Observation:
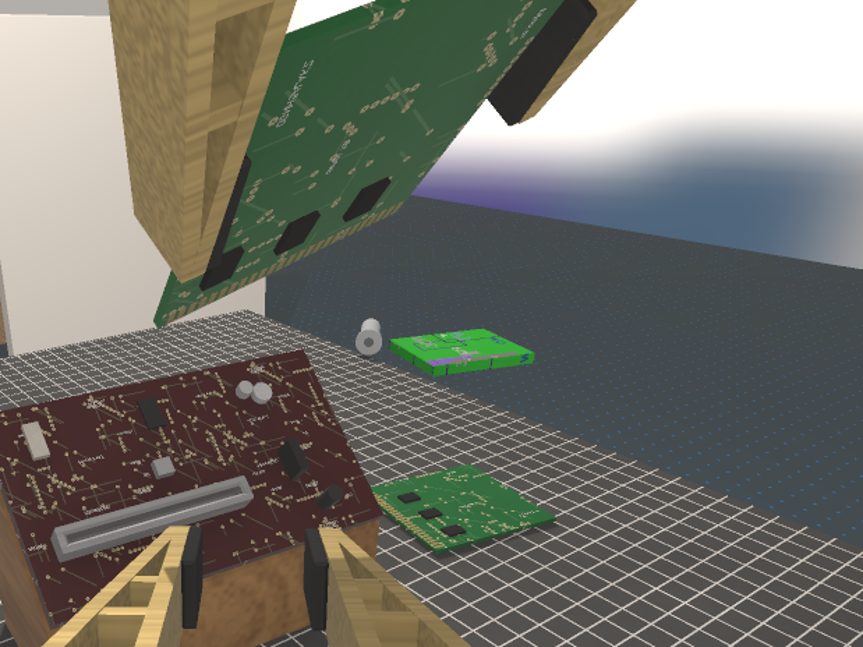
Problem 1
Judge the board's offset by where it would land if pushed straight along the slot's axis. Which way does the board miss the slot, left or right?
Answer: left
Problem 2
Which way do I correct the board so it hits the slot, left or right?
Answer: right
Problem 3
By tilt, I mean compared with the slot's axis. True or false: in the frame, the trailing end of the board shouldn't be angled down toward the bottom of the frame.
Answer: True
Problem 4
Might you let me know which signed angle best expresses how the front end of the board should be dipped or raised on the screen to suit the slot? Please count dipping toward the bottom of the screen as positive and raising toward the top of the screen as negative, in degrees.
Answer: +10°
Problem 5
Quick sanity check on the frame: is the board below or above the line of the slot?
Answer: Above
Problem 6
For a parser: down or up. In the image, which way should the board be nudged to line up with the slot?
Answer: down
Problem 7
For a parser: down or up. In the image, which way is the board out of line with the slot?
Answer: up
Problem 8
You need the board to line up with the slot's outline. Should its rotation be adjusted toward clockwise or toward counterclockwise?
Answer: It should be adjusted toward clockwise.
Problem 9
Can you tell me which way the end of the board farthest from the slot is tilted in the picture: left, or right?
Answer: Left
